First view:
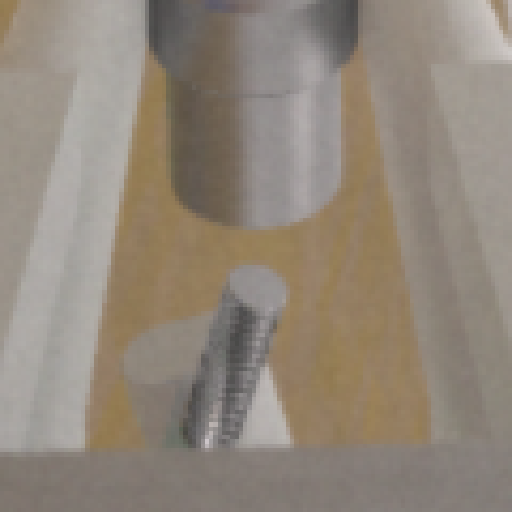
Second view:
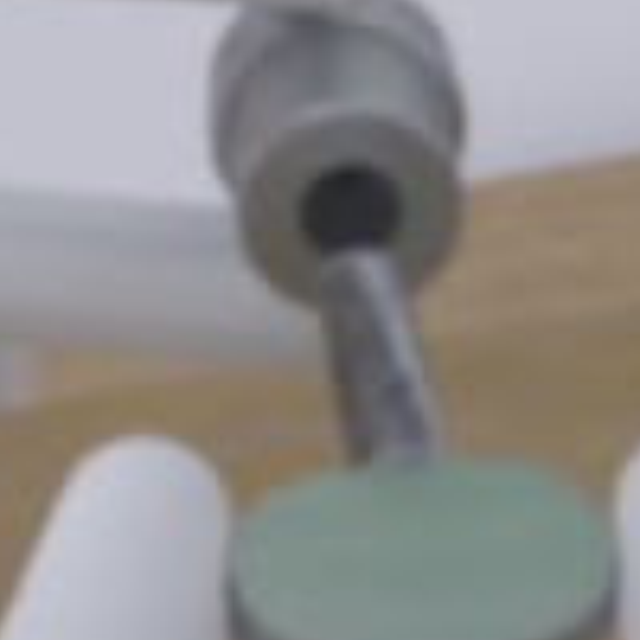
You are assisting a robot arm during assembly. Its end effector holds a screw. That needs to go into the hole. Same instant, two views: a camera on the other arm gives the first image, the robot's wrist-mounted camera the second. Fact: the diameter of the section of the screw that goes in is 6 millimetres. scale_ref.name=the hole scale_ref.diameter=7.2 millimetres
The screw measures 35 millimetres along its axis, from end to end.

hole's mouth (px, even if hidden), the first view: (255, 176)
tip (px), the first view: (257, 285)
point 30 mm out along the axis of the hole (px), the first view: (258, 436)
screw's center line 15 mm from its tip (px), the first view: (219, 401)
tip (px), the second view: (360, 285)
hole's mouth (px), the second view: (350, 212)
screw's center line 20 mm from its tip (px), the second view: (406, 498)
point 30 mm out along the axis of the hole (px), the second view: (380, 412)
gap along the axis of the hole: 12.1 mm
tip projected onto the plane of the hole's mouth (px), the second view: (349, 211)
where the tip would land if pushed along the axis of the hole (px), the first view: (256, 177)
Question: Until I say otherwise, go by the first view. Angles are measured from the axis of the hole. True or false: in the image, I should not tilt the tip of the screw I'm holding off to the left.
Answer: False
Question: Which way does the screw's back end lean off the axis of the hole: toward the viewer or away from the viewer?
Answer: away
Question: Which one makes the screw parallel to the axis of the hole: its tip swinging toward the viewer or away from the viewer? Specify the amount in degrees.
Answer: away, 4.3°
